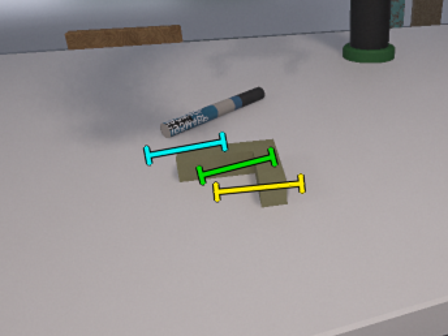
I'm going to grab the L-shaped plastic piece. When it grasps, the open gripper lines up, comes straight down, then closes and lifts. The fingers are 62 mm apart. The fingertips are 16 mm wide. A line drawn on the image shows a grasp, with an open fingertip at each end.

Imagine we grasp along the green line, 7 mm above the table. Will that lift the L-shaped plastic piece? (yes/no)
no
